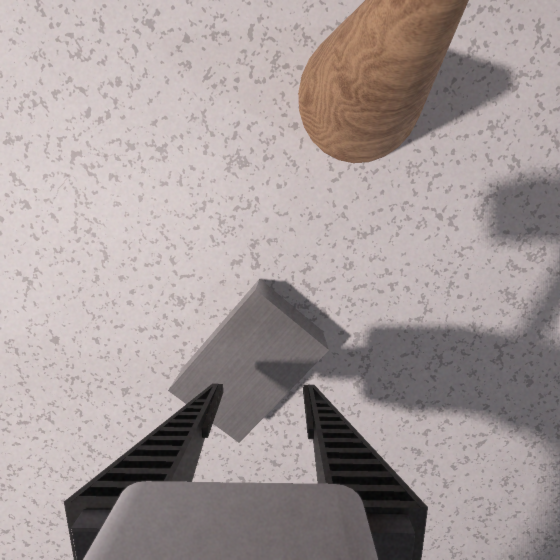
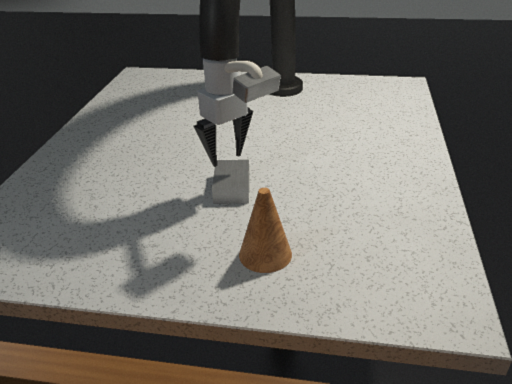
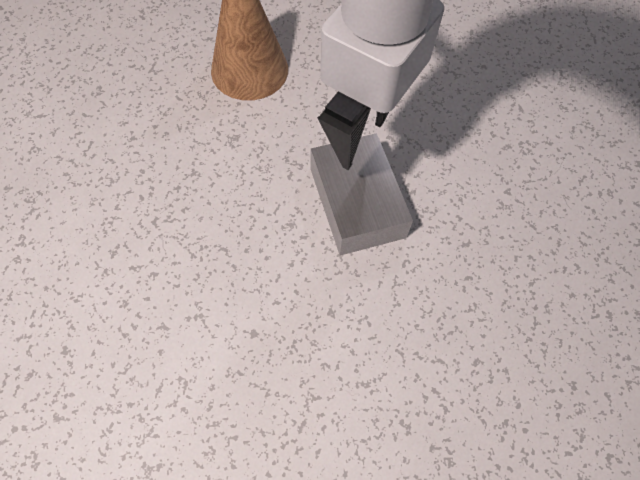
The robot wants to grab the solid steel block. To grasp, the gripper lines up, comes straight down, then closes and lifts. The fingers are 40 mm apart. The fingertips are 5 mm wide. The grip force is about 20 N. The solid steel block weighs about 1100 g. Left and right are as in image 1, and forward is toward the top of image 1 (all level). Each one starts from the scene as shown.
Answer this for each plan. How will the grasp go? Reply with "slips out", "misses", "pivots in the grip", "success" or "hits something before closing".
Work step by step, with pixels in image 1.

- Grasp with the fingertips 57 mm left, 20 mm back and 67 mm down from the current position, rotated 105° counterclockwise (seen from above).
Open fingertips: (182, 336) and (200, 385)
Their height above the table: -5 mm
Way in: a finger hits the table at (177, 337).
Answer: hits something before closing

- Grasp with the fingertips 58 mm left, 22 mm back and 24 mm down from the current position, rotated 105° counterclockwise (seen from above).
Open fingertips: (156, 369) and (179, 427)
Their height above the table: 38 mm
Way in: clear.
Between the pads: nothing. They close 7 mm short of it.
Answer: misses
